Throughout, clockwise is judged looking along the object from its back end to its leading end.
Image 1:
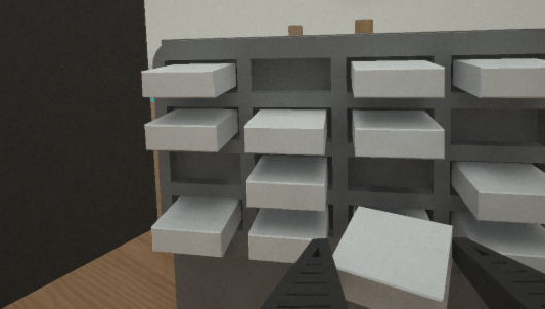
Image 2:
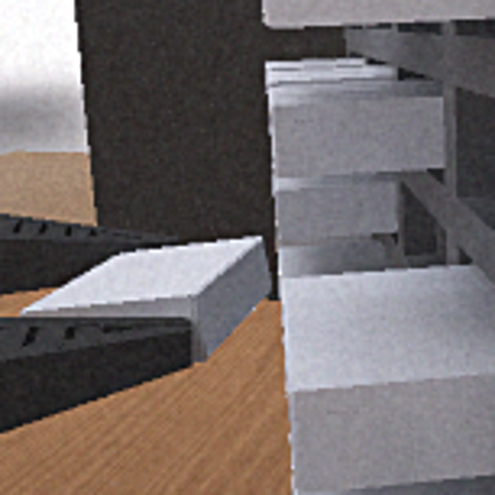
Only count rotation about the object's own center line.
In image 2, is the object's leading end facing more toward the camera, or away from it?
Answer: Toward
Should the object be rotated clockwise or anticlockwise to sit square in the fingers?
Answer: Clockwise
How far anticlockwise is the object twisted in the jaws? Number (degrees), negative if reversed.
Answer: 5
